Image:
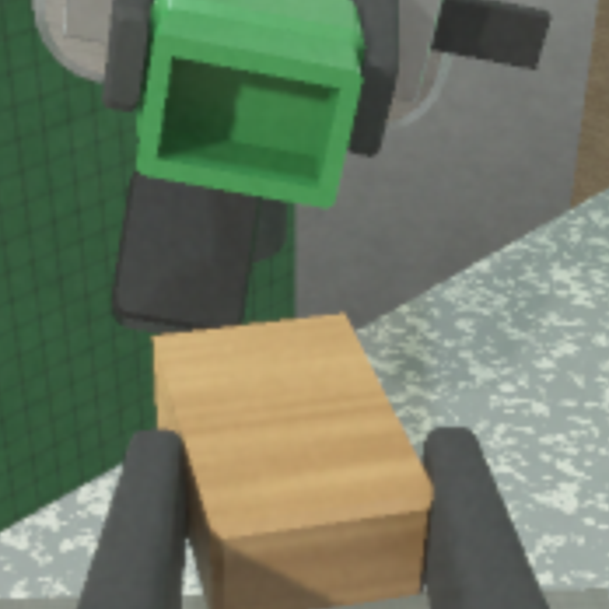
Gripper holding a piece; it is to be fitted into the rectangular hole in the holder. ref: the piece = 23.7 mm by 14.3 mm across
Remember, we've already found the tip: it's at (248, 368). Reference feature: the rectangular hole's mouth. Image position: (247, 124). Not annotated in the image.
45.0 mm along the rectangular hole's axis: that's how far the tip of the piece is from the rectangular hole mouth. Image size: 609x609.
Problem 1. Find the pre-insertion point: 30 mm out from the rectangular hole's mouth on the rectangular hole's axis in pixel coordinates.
(244, 195)
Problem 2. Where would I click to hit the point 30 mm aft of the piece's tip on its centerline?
(306, 521)
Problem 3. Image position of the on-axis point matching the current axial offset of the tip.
(242, 240)
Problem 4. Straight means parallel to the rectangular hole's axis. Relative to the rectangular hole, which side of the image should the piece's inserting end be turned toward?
Right
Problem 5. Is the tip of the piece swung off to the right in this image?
No.
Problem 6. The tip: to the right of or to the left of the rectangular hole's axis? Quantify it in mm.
right, 1.2 mm
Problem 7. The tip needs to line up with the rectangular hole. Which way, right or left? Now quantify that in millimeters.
left, 1.2 mm
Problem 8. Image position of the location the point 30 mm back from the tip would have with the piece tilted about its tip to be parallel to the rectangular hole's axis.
(244, 496)
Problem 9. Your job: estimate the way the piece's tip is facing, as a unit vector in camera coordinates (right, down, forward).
[-0.22, -0.63, 0.74]
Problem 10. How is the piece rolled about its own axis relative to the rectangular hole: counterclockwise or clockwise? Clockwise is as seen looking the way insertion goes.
counterclockwise
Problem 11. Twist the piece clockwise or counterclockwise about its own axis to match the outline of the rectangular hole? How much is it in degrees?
clockwise, 11 degrees
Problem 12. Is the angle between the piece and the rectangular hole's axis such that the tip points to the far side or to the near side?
near side
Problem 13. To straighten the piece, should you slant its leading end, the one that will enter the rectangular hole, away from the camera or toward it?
away
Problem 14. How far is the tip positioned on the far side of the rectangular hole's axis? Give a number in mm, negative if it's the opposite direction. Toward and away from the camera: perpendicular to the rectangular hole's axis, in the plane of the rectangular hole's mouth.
16.9
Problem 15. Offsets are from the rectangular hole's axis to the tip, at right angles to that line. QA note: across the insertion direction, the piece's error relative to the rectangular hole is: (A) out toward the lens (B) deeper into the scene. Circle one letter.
B
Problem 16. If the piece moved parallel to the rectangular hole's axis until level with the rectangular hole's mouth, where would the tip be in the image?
(251, 235)
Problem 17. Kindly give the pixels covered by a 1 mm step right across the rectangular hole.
6.9
